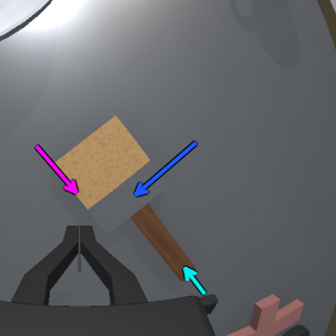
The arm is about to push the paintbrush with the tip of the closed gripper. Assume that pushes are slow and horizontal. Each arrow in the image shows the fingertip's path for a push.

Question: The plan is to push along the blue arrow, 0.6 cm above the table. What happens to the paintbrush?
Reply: It slides along with almost no turn.
